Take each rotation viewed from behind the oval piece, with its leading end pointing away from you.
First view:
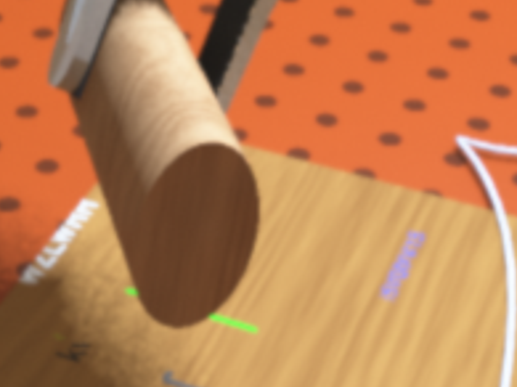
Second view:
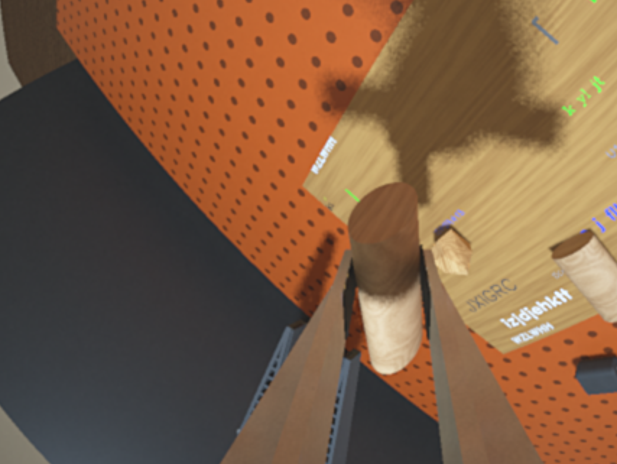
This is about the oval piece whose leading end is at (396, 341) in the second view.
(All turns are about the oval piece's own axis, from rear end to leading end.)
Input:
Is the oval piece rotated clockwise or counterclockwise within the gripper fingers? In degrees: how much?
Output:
clockwise, 21 degrees
